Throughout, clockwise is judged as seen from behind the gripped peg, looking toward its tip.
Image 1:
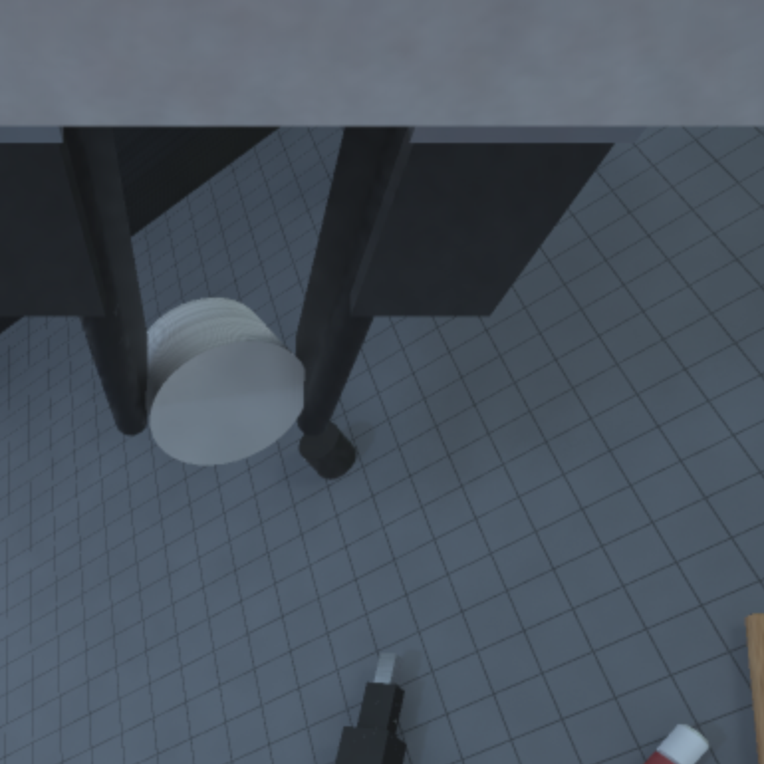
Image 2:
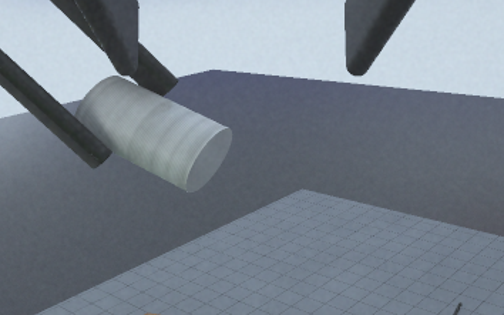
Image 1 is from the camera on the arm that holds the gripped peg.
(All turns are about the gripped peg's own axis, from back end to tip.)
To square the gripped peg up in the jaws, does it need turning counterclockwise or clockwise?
Clockwise

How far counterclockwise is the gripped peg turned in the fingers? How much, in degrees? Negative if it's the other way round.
22
